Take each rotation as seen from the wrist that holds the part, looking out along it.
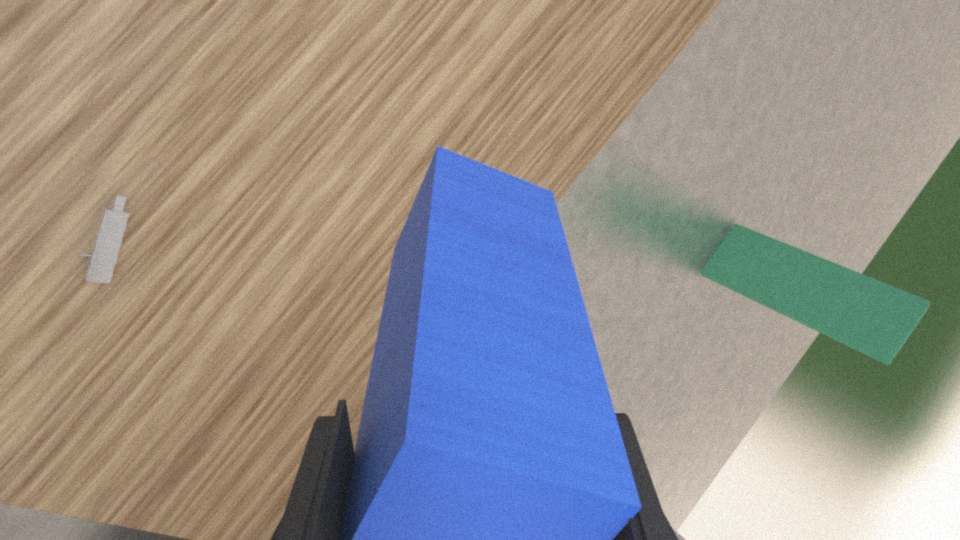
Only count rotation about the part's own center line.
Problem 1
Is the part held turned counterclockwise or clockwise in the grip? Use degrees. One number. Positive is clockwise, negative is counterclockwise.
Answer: +24
